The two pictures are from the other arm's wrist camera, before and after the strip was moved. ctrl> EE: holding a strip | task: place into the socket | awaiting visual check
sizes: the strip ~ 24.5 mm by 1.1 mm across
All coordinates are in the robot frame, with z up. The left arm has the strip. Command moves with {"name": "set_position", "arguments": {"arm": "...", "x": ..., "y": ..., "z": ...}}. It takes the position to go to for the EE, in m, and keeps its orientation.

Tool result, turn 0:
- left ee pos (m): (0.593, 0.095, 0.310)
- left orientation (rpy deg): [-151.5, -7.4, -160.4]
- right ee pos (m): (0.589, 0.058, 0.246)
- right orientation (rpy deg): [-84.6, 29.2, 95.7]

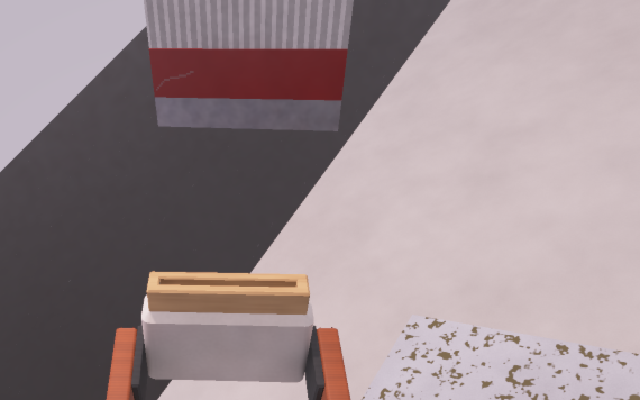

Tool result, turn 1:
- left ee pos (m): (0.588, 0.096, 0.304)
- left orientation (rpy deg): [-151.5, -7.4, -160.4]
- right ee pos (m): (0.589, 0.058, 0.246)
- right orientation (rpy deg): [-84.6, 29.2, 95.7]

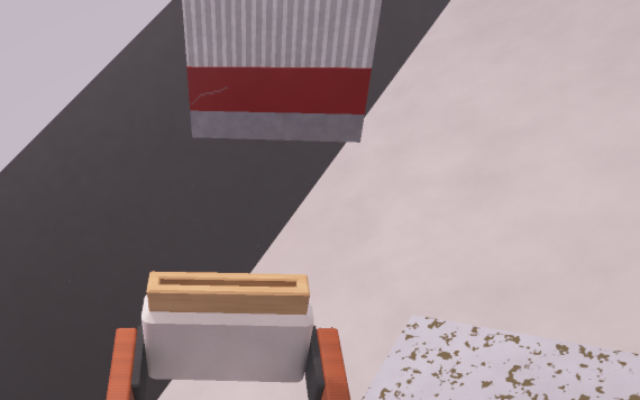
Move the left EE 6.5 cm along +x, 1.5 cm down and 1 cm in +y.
{"name": "set_position", "arguments": {"arm": "left", "x": 0.653, "y": 0.106, "z": 0.289}}
